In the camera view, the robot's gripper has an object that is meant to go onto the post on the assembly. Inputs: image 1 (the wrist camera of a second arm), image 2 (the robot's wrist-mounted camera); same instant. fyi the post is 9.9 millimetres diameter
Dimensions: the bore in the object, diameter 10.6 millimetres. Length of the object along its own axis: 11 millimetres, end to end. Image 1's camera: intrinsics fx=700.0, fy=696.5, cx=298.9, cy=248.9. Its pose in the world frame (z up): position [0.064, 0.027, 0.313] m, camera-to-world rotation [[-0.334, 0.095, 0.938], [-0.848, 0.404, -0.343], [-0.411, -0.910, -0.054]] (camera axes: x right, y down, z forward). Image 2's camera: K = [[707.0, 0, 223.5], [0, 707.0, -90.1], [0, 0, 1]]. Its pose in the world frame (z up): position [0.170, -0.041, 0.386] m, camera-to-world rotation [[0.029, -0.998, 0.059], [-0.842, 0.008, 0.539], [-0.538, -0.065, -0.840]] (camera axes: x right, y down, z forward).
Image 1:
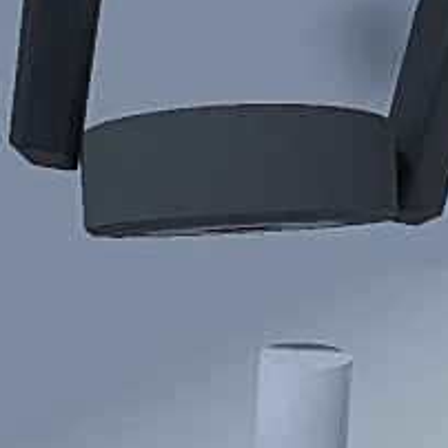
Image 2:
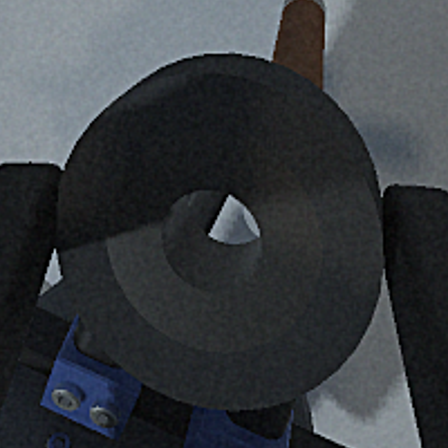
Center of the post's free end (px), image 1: [306, 354]
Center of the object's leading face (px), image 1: [244, 229]
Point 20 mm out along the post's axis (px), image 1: [315, 166]
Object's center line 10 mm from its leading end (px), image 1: [239, 142]
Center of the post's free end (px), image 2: [279, 211]
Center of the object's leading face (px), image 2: [230, 199]
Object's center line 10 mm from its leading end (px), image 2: [212, 238]
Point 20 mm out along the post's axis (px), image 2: [266, 317]
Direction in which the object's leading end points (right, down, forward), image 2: [0.20, -0.01, 0.98]
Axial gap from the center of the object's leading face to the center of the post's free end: 12.5 mm
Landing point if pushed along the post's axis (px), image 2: [243, 147]
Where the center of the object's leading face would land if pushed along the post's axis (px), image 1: [240, 336]
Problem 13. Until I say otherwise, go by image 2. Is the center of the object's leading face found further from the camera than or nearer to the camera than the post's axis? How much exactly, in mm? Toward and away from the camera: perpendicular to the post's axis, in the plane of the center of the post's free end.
Nearer, 8.1 mm
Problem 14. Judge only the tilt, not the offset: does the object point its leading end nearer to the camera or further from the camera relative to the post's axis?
Further
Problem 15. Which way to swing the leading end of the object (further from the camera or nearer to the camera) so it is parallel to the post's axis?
Nearer
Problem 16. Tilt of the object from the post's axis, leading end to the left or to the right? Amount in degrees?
Right, 5°
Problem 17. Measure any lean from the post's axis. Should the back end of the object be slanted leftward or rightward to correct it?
It should be slanted rightward.
